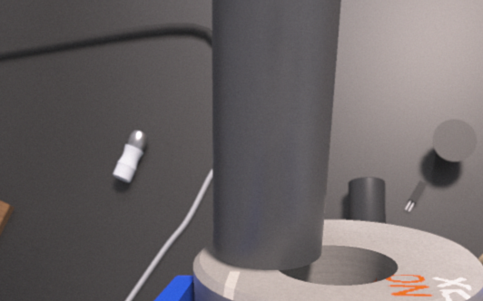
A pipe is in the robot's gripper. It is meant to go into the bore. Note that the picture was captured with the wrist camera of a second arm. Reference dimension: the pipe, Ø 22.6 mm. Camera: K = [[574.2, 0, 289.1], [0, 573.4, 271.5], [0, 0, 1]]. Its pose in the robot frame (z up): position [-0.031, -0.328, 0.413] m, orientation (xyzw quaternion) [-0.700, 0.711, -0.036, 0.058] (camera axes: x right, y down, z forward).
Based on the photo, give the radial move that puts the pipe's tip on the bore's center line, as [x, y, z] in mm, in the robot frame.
[-3.1, -13.9, 5.0]

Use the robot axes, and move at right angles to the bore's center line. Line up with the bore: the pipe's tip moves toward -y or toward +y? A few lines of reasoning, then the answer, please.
Move to the right ≈ 13.9 mm, along [-0.03, -1.00, -0.02]
Move away from the viewer ≈ -5.8 mm, along [0.46, 0.00, -0.89]
y: 13.9 × -1.0 + -5.8 × 0.0 = -13.9 mm
Final answer: -y

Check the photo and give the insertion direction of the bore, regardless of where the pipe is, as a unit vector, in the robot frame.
[-0.89, 0.03, -0.46]

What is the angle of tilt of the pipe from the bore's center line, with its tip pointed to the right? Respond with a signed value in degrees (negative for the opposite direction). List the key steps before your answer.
Tip at (267, 248)
30 mm back along its center line: (273, 100)
If it were straight, that would be at (266, 98)
The difference has a component of 6.7 px to the right
At about 5.28 px/mm, that's 6.7 / 5.28 = 1.3 mm
Its tail end leans asin(1.3 / 30) = 2° that way, so its tip points to the left
Final answer: -2

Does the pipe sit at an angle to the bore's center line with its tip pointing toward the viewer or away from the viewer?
away

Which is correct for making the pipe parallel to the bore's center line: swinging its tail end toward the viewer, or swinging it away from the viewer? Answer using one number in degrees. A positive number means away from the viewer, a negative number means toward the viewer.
4

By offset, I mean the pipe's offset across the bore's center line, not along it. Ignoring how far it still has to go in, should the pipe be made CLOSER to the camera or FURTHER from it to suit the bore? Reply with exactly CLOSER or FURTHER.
CLOSER

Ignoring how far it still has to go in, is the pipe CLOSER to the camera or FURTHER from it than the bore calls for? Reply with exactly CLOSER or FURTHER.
FURTHER

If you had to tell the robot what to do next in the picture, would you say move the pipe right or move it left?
I'd say move it right.

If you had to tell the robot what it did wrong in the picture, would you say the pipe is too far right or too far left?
I'd say it's too far left.
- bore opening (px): (335, 263)
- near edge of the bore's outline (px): (339, 285)
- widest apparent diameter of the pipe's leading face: 108 px
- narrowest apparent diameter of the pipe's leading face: 39 px
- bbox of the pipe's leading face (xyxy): [213, 230, 321, 270]
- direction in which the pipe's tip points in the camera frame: [-0.05, 0.92, 0.40]
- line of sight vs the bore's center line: 71°
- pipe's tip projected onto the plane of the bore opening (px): (267, 253)
